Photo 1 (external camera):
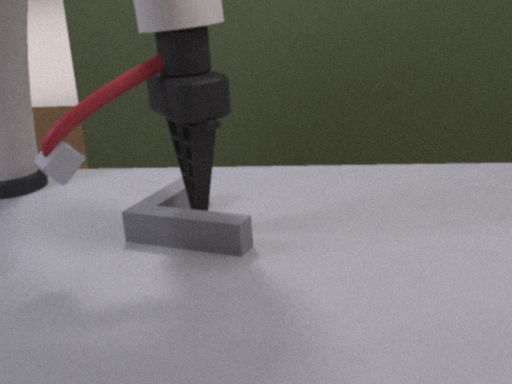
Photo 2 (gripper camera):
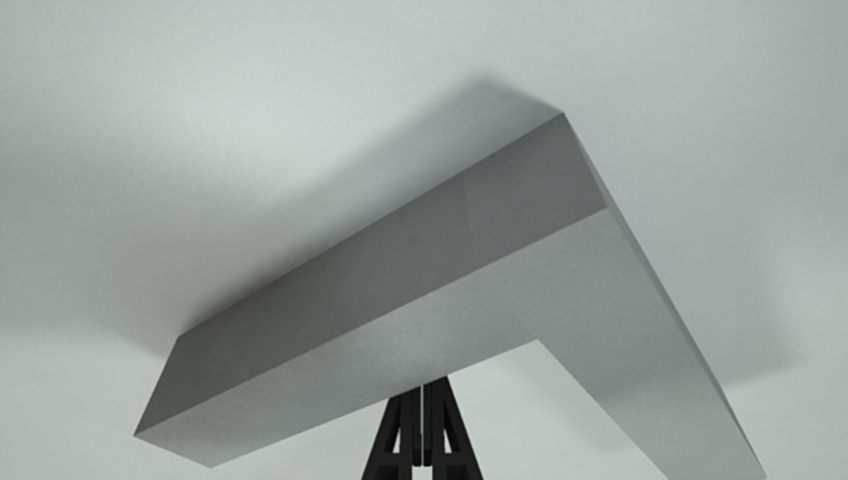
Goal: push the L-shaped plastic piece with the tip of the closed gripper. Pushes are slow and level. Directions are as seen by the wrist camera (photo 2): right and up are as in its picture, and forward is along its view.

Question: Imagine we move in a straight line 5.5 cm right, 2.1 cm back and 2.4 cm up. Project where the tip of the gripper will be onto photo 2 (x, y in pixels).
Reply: (677, 303)

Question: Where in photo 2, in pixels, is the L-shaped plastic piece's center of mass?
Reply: (498, 342)

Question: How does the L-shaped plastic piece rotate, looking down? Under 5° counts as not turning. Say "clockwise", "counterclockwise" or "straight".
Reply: straight

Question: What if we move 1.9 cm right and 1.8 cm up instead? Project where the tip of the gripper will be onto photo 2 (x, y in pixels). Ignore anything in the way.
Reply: (497, 314)

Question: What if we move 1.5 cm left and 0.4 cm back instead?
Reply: (359, 390)
